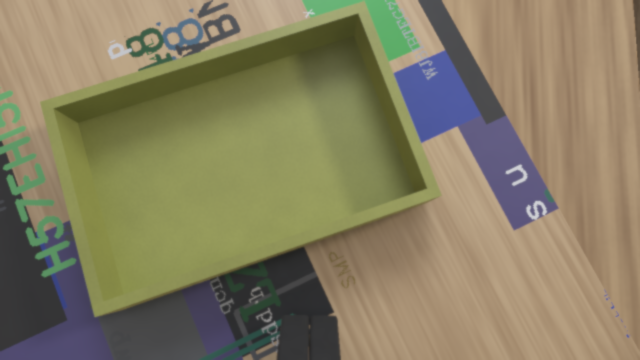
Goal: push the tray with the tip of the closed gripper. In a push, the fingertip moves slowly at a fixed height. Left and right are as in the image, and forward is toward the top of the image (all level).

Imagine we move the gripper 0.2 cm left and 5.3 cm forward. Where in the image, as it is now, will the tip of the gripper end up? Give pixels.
(304, 185)

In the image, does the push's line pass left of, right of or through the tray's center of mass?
Right of it

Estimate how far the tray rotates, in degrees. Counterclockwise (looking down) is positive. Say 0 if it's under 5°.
14
